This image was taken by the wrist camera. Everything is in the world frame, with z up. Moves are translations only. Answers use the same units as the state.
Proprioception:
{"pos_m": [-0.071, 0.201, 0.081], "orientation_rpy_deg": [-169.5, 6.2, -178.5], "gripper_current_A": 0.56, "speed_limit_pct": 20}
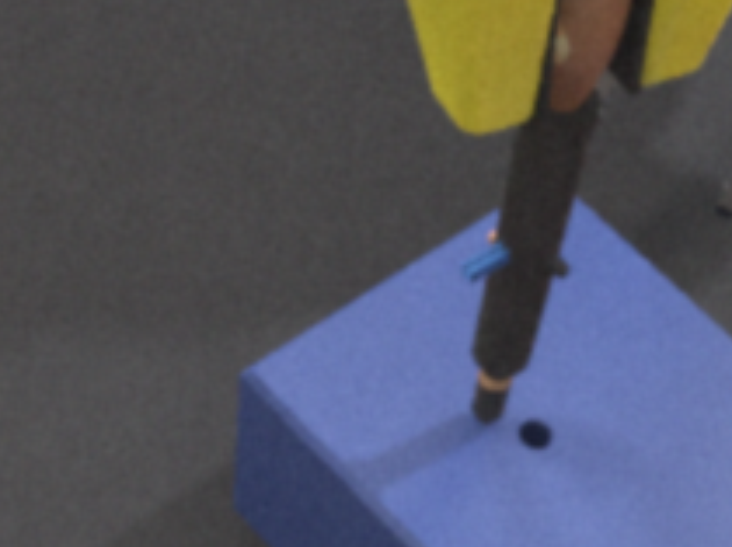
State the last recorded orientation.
[-169.5, 6.2, -178.5]
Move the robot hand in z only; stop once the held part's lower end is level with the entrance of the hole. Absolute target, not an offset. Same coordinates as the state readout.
[-0.071, 0.201, 0.081]
